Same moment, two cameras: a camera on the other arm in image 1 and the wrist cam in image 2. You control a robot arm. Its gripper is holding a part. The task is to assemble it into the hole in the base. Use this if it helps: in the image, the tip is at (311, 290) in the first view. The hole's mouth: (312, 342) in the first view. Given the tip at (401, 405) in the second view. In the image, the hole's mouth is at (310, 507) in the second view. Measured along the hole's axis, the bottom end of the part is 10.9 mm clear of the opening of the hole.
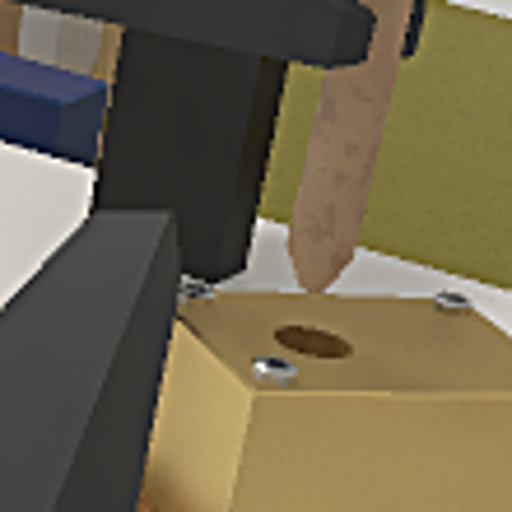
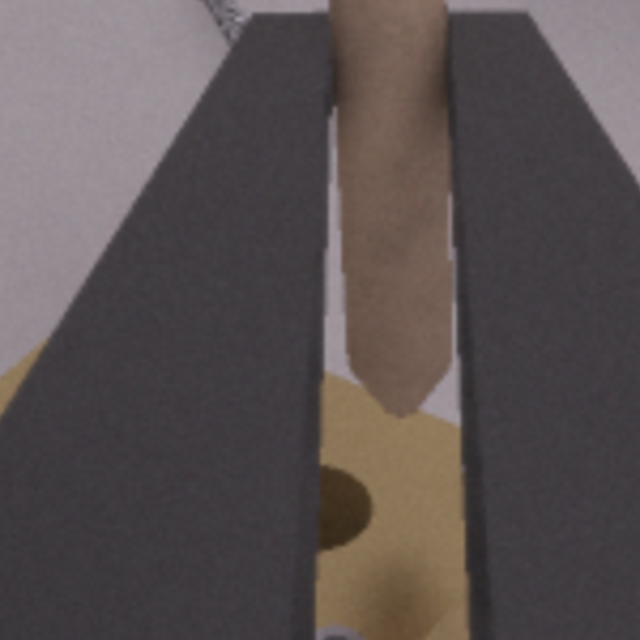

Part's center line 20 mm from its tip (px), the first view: (341, 157)
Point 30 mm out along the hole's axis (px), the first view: (355, 151)
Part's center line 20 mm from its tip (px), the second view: (395, 236)
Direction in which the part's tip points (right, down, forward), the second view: [0.08, 0.84, 0.54]
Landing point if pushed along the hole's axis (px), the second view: (401, 490)
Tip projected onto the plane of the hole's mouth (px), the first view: (295, 359)
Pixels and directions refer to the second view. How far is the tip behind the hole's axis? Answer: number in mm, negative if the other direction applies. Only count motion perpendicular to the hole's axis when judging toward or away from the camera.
+2
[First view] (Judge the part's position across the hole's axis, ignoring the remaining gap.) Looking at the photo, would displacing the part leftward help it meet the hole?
No
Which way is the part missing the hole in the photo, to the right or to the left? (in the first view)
It's missing it to the left.
